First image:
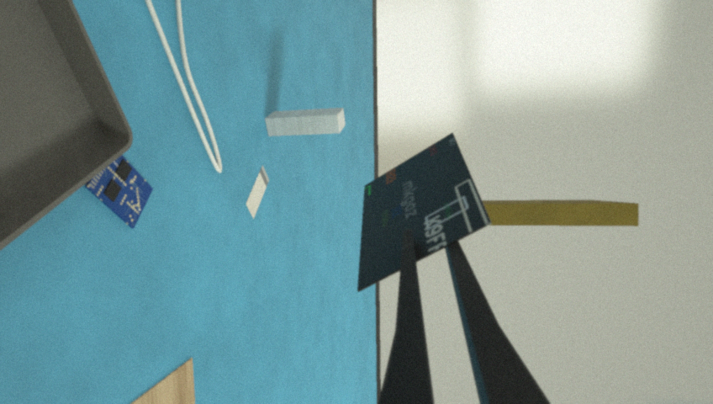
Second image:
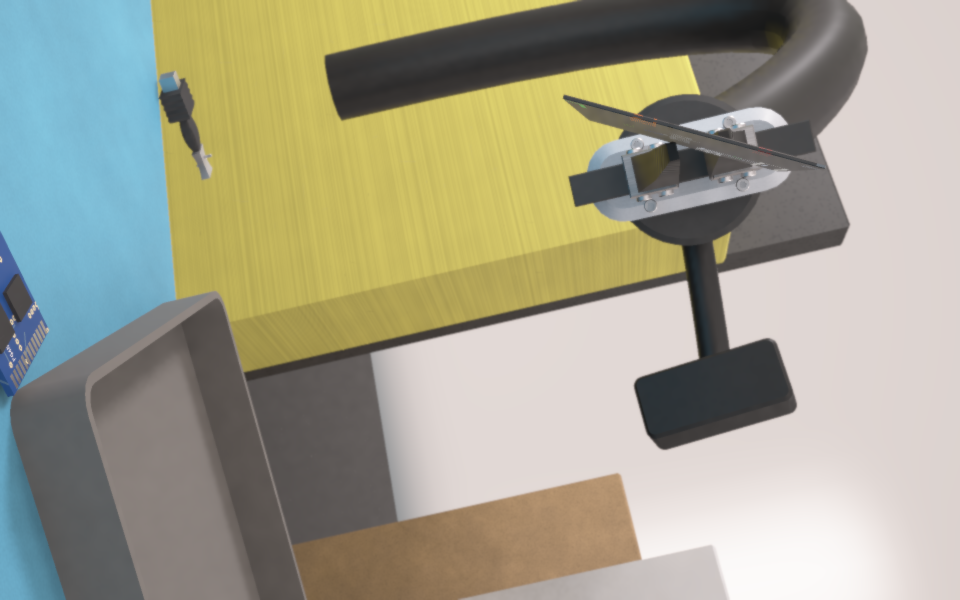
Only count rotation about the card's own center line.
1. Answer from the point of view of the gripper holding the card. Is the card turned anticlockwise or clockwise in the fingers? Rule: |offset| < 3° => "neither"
anticlockwise
